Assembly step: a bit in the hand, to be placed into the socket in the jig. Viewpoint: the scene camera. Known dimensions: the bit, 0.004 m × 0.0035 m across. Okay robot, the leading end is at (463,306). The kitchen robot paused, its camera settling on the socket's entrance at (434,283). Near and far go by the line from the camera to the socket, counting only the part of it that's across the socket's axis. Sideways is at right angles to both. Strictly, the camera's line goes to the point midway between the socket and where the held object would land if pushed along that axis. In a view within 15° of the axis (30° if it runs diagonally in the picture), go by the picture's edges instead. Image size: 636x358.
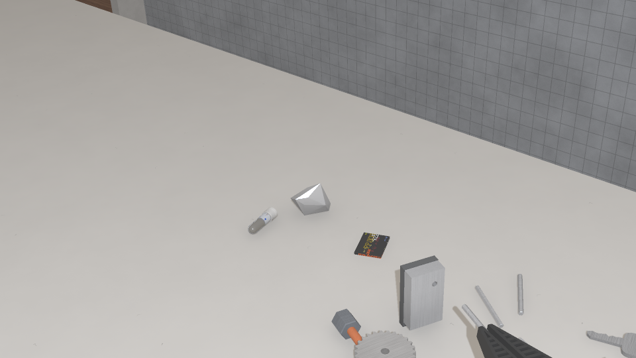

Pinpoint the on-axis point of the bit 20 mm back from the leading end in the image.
(478,323)

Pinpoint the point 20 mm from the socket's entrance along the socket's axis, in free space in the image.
(449,299)

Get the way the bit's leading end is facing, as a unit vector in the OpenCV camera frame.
[-0.35, -0.46, 0.82]

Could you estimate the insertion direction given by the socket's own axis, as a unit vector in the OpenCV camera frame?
[-0.39, -0.45, 0.80]

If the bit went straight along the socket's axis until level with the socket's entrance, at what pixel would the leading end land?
(438,278)

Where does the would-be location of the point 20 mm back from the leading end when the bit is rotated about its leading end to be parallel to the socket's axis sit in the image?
(479,323)

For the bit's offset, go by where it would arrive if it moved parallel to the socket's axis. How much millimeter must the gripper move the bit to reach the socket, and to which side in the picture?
4.6 mm to the left

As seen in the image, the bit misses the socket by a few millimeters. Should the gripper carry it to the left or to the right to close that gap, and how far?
To the left, 4.6 mm

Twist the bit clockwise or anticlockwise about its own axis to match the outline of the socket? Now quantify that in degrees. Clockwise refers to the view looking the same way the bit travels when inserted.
Can't tell exactly from this view: probably between 42° clockwise and 20° anticlockwise. I'd look again from closer, or from another side.

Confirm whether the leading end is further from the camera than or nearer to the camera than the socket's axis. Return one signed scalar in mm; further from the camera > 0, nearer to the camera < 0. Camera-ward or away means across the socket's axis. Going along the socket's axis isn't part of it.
-1.0
